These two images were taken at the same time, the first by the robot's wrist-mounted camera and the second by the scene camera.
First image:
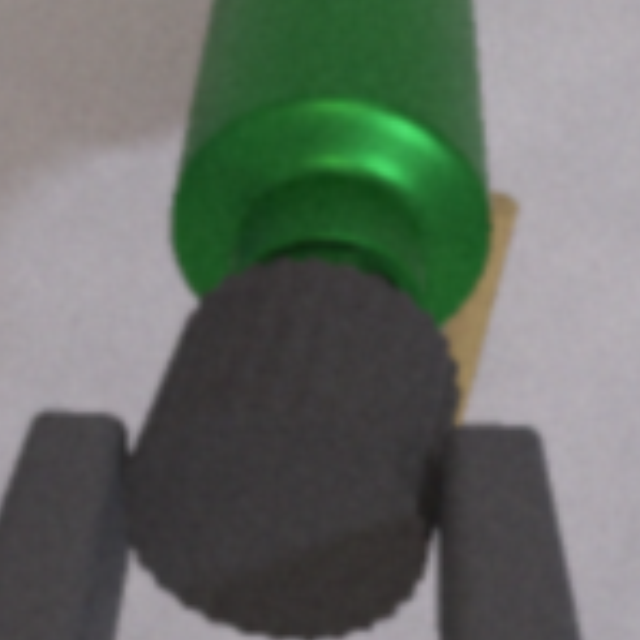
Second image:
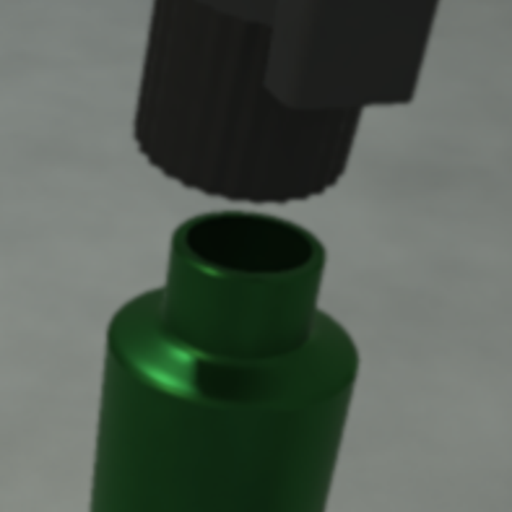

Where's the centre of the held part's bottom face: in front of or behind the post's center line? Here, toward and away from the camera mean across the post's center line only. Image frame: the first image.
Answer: In front
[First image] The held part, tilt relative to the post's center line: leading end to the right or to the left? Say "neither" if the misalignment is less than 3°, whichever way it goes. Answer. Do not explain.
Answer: Right
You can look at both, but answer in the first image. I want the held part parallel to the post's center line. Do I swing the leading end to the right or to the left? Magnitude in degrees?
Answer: Left, 8°
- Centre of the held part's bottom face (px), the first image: (318,376)
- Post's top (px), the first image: (325,318)
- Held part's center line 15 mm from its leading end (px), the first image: (287,477)
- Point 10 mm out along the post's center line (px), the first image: (321,377)
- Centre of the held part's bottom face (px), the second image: (239,143)
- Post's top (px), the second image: (249,243)
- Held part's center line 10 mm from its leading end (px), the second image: (256,71)
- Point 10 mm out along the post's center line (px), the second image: (260,174)
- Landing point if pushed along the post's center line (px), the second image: (224,246)
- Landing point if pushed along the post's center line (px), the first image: (323,289)
